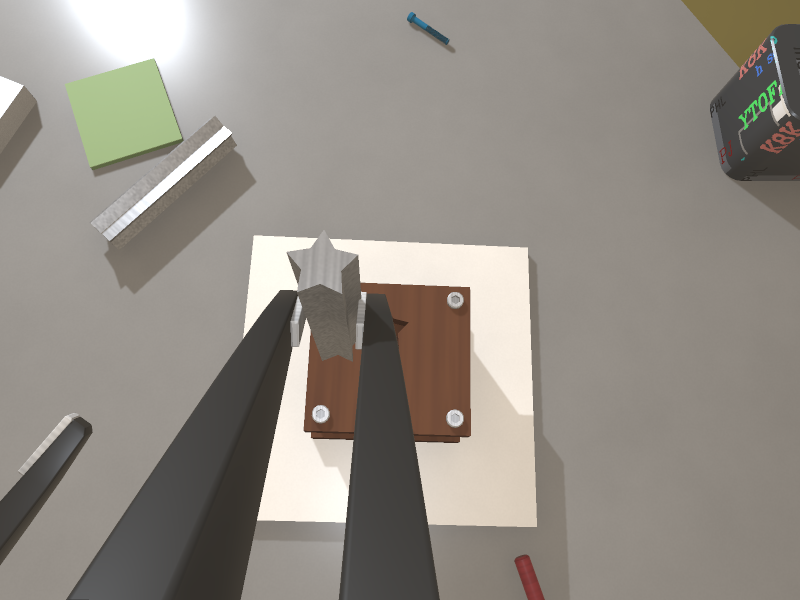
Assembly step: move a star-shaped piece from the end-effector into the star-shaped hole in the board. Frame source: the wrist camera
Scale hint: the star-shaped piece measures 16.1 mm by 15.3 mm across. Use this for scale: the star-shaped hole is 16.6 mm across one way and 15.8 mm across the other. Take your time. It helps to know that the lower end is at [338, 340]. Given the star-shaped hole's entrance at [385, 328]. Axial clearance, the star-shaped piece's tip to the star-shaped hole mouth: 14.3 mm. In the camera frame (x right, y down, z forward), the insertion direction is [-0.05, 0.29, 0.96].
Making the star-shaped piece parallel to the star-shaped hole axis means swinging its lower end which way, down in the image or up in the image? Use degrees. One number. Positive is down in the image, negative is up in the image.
-1
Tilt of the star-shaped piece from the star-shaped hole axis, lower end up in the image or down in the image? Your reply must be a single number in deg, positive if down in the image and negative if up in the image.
1
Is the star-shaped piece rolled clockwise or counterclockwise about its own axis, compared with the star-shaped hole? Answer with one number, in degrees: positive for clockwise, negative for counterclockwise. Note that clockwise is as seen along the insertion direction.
0
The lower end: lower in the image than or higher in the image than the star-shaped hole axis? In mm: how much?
lower, 8 mm
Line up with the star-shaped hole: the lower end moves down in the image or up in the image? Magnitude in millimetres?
up, 8 mm
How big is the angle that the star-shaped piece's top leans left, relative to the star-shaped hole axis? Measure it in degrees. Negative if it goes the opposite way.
1
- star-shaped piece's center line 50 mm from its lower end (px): [327, 289]
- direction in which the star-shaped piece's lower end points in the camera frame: [-0.04, 0.31, 0.95]
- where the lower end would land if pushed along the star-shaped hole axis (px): [340, 350]
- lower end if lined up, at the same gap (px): [386, 317]
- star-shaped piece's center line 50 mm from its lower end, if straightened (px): [329, 294]
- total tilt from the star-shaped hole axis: 1 degree
